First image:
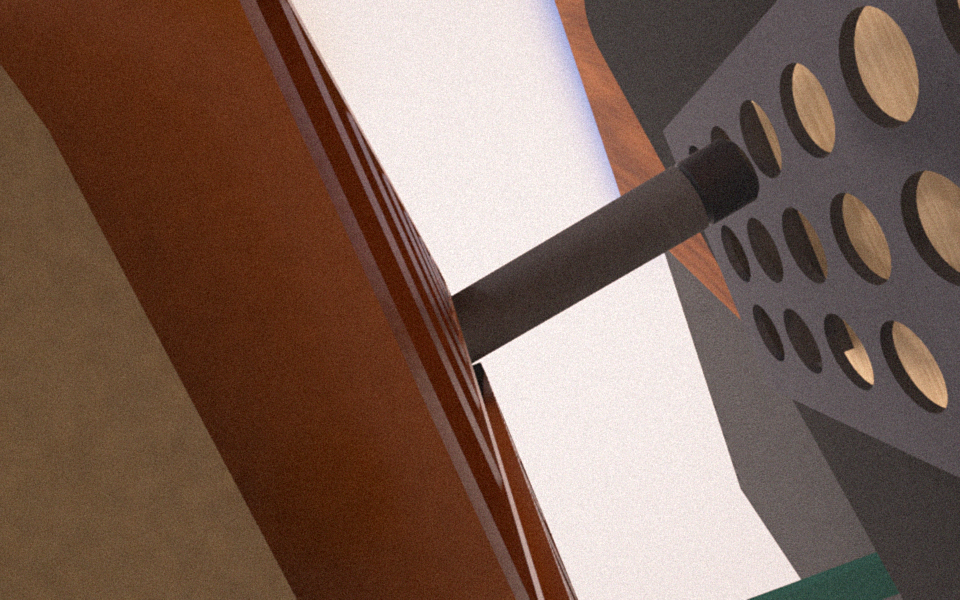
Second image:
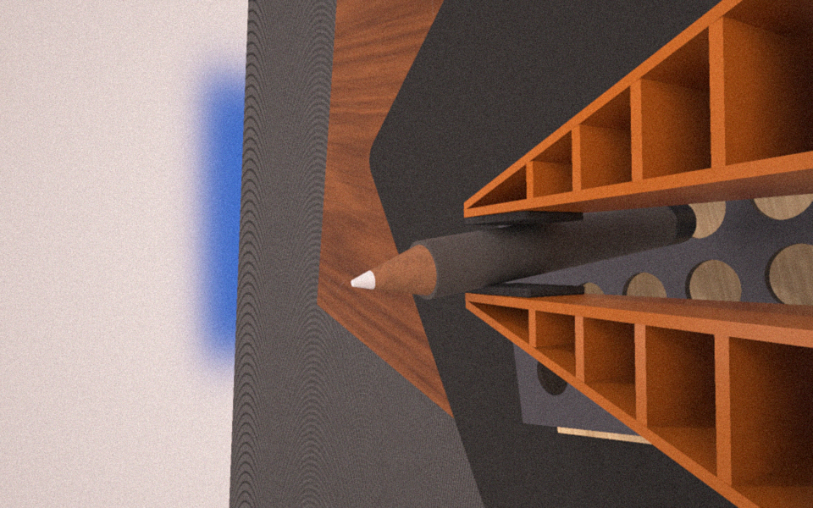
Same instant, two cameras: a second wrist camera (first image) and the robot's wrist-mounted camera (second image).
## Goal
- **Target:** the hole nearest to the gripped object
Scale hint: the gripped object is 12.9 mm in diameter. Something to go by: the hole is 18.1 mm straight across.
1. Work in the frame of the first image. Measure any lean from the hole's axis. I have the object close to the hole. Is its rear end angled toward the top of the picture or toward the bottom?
Bottom
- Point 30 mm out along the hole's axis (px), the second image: (632, 206)
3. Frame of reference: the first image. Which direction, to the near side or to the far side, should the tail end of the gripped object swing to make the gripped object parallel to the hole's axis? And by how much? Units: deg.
0°
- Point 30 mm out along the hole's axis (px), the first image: (650, 177)
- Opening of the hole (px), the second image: (697, 209)
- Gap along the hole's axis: 15 mm
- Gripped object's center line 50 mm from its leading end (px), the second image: (553, 245)
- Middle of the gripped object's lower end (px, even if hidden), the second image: (678, 221)
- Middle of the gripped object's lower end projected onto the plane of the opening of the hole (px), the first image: (824, 132)
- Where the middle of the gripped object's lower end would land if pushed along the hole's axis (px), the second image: (710, 222)
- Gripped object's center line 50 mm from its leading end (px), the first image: (499, 307)
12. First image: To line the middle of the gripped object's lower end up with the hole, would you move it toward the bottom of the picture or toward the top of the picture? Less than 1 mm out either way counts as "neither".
Up
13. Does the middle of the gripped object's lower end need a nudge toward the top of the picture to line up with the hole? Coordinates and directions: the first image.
Yes
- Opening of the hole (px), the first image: (805, 111)
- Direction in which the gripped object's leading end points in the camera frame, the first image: [0.86, -0.50, -0.09]
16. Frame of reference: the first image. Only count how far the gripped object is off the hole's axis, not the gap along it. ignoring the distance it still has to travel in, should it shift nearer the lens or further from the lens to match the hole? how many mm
further from the lens, 4 mm
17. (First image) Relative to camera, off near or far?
Near
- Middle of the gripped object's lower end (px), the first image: (741, 166)
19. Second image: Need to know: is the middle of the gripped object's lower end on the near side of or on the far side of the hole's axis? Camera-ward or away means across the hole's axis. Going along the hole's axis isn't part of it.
Near side
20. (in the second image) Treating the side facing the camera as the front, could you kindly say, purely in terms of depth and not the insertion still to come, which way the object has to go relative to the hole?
Toward the back
